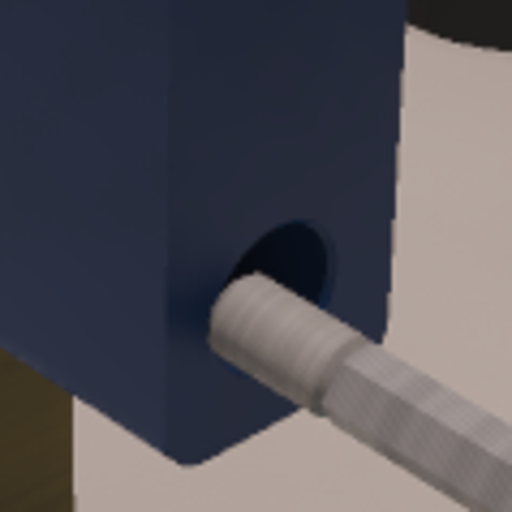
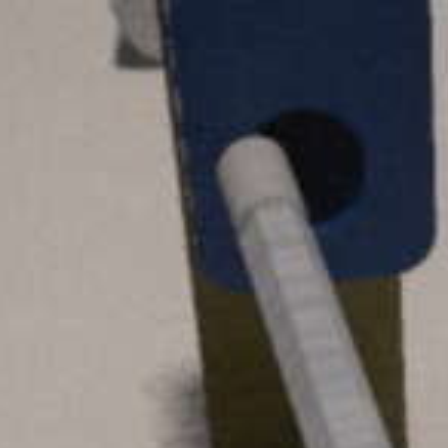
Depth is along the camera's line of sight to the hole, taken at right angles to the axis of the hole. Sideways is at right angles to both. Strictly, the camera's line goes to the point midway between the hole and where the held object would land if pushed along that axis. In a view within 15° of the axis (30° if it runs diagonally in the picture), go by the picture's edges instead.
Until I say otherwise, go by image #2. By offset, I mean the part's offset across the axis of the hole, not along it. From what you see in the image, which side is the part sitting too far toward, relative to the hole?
The left
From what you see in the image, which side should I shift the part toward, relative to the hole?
The right
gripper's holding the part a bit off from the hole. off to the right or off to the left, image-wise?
to the left
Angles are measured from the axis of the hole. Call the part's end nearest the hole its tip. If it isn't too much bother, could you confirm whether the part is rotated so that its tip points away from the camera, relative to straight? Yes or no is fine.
No
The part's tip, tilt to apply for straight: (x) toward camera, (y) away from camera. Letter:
y
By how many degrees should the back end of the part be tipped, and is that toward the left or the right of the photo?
5°, toward the left.
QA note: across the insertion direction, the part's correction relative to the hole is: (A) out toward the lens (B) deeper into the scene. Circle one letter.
B
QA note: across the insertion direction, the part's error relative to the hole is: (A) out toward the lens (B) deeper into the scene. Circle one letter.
A
